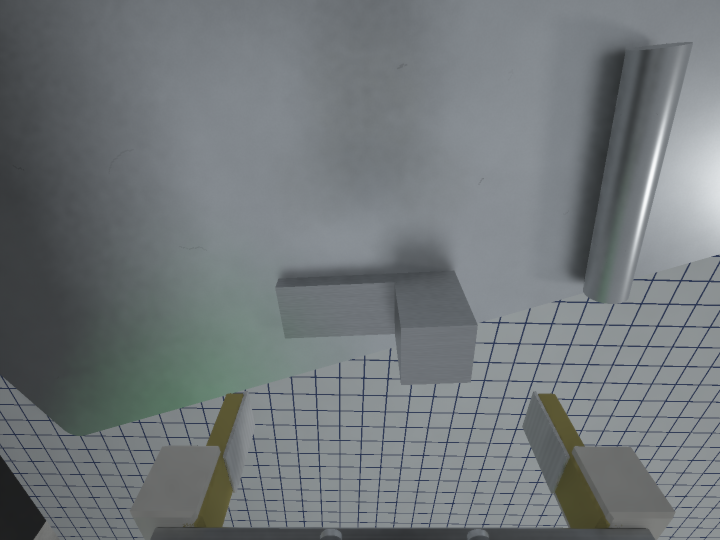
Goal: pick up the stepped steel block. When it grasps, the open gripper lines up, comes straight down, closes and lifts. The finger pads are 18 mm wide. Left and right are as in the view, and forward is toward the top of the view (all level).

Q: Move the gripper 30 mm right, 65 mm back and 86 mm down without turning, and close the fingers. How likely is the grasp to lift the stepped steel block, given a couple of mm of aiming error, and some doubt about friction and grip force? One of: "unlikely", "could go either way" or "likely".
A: unlikely

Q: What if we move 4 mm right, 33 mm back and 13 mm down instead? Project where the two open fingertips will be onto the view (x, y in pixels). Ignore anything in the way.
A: [280, 436] and [508, 436]

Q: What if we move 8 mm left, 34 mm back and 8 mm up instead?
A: [239, 485] and [495, 485]

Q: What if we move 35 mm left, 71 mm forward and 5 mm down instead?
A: [92, 216] and [448, 216]

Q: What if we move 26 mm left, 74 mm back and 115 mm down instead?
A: [270, 349] and [407, 349]

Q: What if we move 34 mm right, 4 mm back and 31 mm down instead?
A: [349, 357] and [576, 358]

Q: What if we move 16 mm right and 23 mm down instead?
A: [305, 364] and [545, 364]

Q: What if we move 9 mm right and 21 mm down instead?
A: [288, 367] and [531, 367]

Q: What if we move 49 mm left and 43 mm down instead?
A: [168, 331] and [383, 332]
